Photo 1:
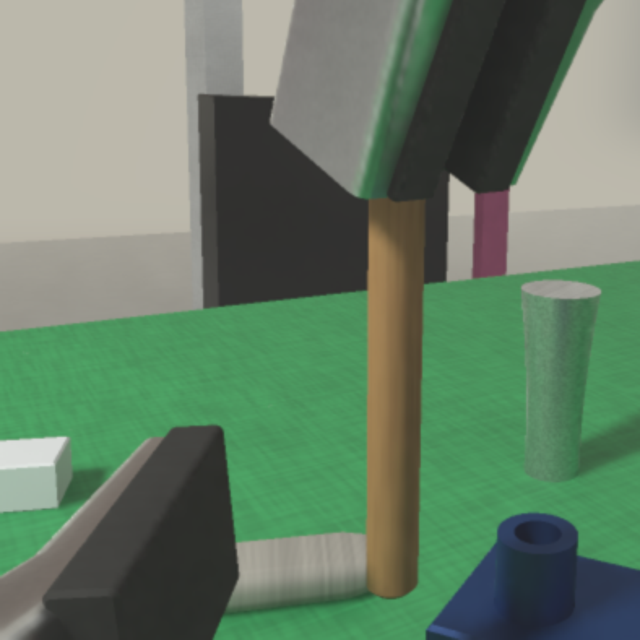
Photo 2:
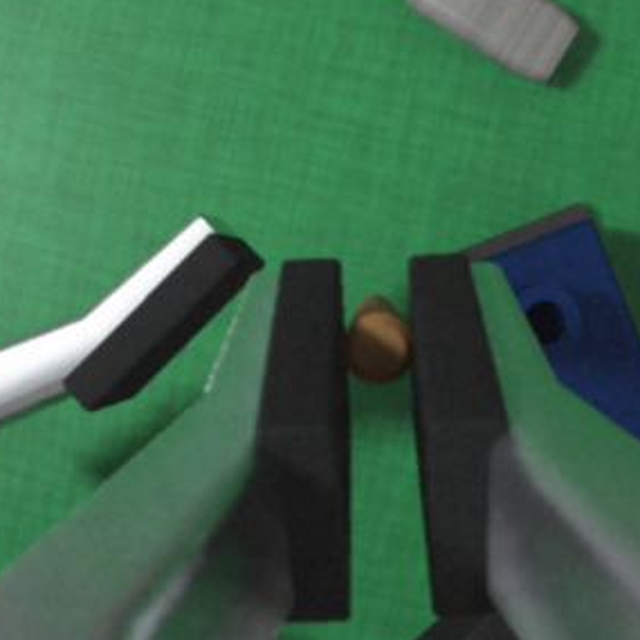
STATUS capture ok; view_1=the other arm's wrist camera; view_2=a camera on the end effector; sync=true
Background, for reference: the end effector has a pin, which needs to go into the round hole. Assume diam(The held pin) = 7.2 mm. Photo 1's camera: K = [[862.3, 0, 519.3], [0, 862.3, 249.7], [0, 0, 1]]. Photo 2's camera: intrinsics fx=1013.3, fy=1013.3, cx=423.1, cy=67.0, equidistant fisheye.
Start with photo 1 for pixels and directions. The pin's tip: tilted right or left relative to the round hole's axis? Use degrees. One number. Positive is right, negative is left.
0
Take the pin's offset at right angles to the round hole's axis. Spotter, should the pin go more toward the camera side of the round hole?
No
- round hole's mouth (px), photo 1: (537, 532)
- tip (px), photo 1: (392, 588)
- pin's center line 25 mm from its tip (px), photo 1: (394, 420)
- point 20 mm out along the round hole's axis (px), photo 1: (543, 418)
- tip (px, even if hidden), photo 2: (376, 315)
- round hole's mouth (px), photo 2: (544, 322)
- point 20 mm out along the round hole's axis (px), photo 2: (565, 329)
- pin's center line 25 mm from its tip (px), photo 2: (376, 323)
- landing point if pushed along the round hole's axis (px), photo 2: (376, 315)
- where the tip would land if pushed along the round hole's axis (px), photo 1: (392, 601)
